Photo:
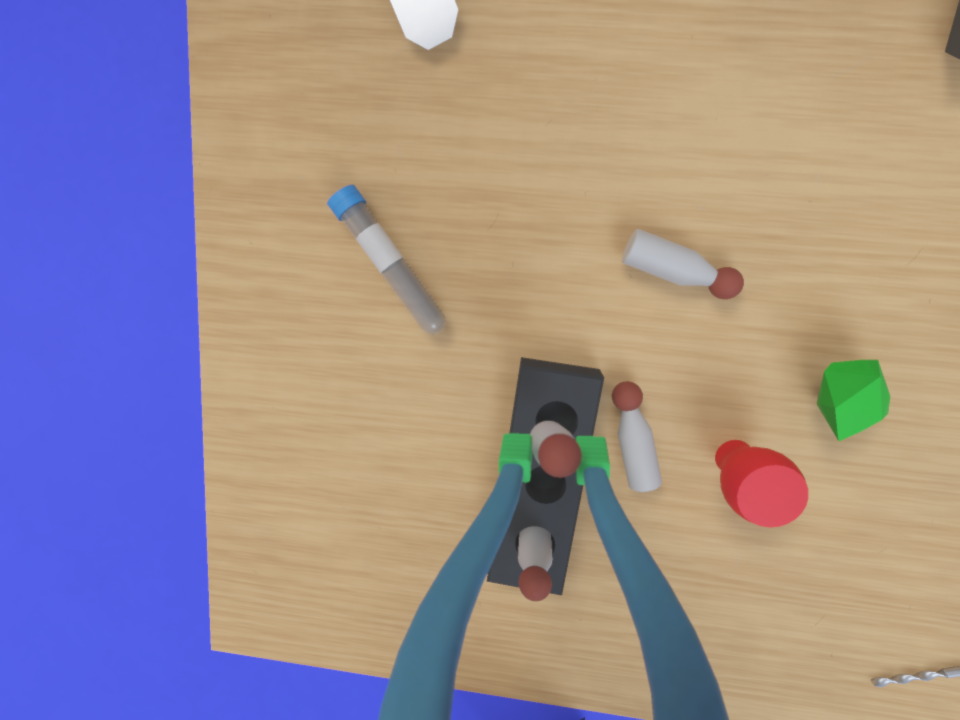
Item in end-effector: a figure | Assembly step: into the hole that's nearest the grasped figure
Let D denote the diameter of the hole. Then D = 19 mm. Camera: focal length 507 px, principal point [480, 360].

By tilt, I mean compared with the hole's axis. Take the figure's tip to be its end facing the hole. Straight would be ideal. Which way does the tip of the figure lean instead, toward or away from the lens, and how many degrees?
Away from the lens, 14°
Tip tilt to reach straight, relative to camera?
14° toward the camera.
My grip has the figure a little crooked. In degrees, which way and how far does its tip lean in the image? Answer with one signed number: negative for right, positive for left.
5°
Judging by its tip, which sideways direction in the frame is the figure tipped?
Left
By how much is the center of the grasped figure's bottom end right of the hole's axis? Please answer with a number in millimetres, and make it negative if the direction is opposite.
-4
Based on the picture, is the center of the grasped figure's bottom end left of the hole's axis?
Yes
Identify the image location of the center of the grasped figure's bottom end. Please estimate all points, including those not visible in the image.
[548, 439]
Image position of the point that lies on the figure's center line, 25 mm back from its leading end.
[554, 447]
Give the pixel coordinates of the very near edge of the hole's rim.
[554, 401]
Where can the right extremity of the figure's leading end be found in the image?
[566, 438]
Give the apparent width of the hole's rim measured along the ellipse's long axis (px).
43
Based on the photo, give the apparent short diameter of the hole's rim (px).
40
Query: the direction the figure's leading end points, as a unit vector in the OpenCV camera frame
[0.05, 0.05, 1.00]
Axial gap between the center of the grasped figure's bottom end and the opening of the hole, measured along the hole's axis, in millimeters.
23 mm
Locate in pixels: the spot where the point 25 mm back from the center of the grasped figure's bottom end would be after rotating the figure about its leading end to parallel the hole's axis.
[550, 465]
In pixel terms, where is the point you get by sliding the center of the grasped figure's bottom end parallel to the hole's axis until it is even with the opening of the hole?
[547, 421]
